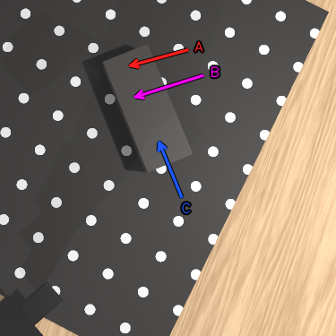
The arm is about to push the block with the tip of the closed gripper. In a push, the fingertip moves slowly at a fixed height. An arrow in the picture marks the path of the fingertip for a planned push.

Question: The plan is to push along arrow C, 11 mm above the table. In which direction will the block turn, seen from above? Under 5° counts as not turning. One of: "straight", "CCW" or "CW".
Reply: straight
